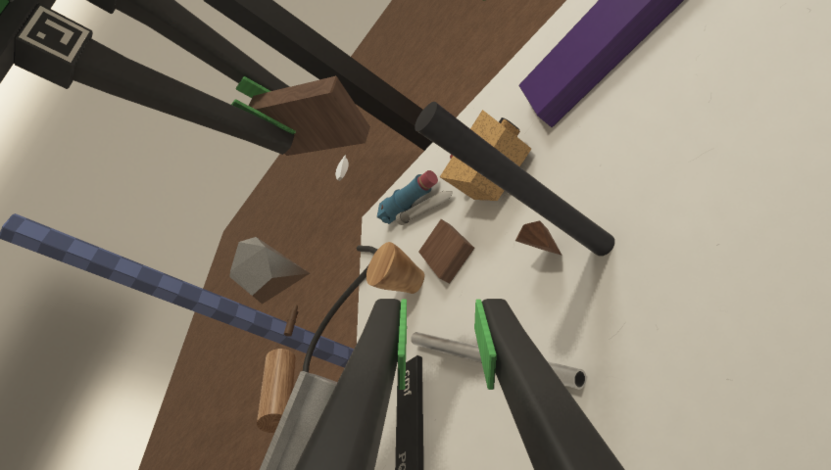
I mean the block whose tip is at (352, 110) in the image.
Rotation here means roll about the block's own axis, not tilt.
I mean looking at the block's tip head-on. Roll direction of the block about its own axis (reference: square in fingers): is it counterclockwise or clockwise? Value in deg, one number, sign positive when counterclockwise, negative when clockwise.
-5
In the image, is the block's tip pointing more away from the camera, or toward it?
Toward
